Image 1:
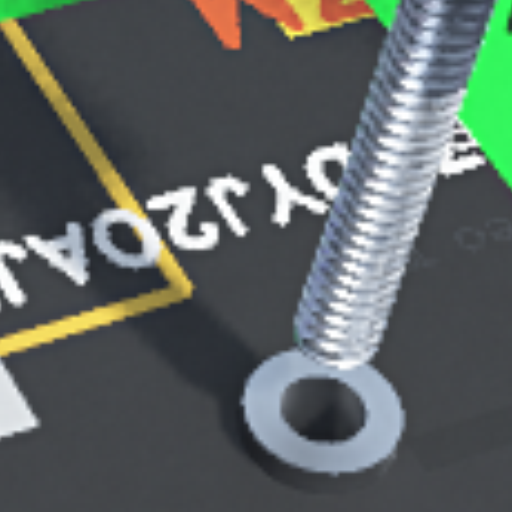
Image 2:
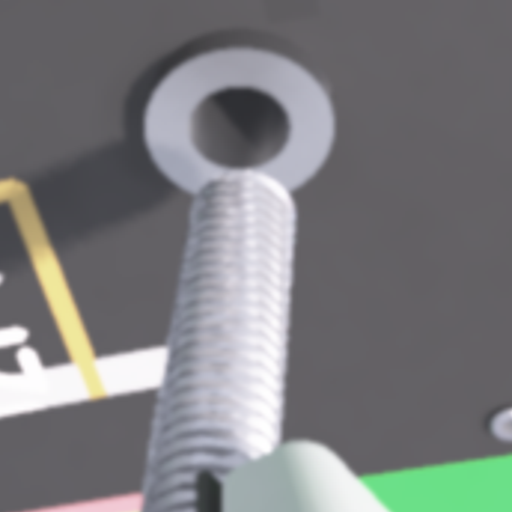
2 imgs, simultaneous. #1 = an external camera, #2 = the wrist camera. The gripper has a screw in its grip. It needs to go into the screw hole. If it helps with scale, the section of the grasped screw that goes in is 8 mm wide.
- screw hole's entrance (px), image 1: (323, 409)
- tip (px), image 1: (333, 340)
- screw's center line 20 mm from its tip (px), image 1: (388, 177)
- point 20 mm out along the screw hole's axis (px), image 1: (360, 268)
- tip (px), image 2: (243, 212)
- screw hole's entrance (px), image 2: (239, 128)
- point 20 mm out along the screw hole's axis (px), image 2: (241, 281)
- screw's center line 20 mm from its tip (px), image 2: (224, 366)
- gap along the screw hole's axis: 10.4 mm
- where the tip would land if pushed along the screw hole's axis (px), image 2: (241, 138)
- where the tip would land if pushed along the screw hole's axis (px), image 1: (314, 412)

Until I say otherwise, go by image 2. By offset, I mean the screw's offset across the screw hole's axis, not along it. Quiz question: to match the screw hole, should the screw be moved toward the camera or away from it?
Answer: Toward it

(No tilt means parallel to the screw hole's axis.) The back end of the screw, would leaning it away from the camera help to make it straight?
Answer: Yes

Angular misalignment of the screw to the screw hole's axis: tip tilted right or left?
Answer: right

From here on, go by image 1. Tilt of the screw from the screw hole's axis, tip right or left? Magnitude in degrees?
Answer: 3° left

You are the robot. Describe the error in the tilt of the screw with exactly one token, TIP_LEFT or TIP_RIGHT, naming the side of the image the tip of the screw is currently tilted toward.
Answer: TIP_LEFT
